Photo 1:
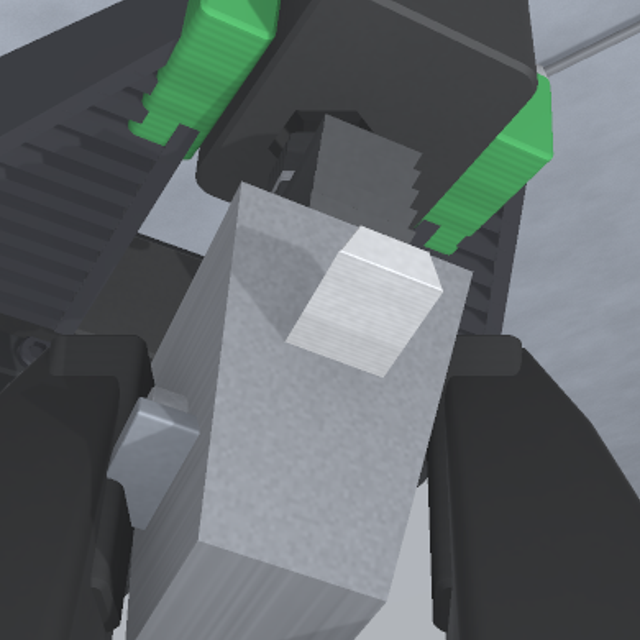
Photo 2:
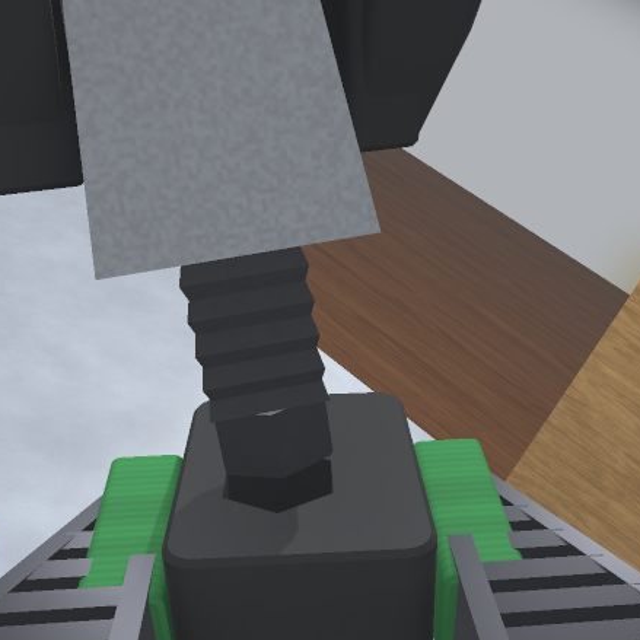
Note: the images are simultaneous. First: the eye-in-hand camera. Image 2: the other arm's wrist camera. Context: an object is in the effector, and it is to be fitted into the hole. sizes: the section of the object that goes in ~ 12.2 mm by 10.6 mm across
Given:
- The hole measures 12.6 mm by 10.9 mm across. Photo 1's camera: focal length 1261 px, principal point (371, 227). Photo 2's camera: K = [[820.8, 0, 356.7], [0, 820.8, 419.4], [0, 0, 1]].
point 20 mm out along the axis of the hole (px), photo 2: (266, 291)
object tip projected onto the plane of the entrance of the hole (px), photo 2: (279, 478)
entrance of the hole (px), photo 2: (278, 478)
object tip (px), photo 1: (327, 170)
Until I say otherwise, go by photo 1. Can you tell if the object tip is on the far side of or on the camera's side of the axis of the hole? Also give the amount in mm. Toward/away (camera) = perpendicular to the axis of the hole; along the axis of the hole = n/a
far side, 0.1 mm
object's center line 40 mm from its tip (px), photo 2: (194, 11)
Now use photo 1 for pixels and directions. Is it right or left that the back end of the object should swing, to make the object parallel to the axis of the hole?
right
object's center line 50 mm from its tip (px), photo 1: (257, 582)
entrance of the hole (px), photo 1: (327, 148)
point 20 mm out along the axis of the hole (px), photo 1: (320, 294)
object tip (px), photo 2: (278, 452)
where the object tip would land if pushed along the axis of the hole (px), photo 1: (328, 149)
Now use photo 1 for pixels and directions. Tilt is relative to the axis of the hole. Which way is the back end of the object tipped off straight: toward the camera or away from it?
The back end is tipped toward the camera.
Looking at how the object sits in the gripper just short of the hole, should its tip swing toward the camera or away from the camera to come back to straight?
Its tip should swing 6° toward the camera.
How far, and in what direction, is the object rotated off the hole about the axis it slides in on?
6 degrees counterclockwise
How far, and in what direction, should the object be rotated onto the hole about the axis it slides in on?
6 degrees clockwise
